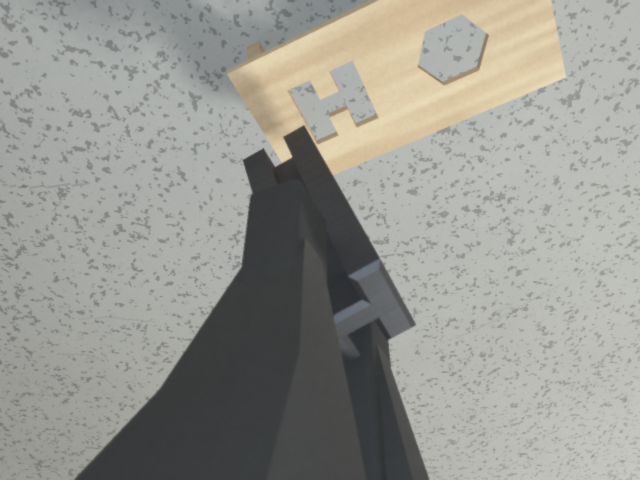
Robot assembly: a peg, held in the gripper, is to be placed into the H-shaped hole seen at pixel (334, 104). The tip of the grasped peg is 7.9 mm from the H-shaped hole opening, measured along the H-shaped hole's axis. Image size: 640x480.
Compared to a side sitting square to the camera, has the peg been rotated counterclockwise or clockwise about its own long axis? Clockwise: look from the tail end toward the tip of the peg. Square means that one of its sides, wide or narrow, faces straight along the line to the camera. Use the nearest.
Counterclockwise

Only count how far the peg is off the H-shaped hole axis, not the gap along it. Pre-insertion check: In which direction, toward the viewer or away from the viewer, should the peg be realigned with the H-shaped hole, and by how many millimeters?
Toward the viewer, 8.6 mm

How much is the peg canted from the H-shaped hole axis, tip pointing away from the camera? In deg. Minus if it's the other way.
8

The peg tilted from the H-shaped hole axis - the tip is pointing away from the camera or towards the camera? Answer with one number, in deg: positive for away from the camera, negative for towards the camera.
8
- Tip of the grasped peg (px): (288, 168)
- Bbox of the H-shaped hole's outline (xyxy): [290, 60, 376, 144]
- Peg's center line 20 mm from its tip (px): (310, 217)
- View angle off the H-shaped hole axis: 29°
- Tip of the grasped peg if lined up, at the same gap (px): (337, 125)
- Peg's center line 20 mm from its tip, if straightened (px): (292, 233)
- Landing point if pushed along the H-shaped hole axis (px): (287, 146)
